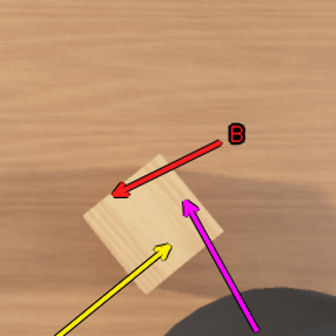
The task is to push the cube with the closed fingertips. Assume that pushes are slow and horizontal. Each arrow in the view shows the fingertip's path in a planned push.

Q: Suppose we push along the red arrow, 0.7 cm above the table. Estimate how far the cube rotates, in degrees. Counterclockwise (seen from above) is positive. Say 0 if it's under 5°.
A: 36
